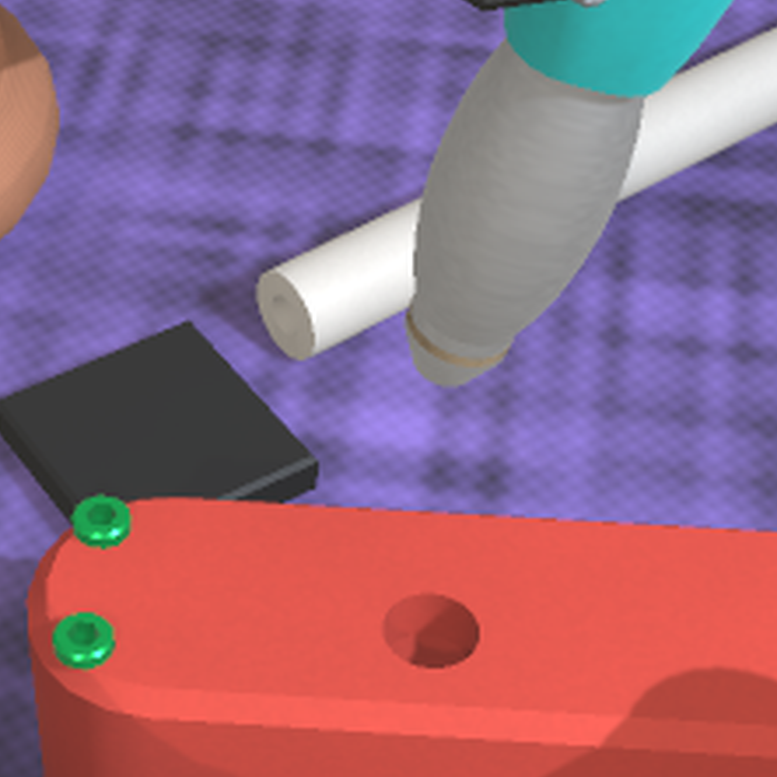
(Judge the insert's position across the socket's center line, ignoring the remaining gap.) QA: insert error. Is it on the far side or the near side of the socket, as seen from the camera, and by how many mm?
Near side, 3 mm
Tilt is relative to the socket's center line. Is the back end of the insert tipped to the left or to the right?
right
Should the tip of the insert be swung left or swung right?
It should be swung right.
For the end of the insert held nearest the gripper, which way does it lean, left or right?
right
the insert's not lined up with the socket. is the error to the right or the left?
to the left
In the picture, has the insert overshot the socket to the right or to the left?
It has overshot to the left.
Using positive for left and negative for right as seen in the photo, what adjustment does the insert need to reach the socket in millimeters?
-2 mm
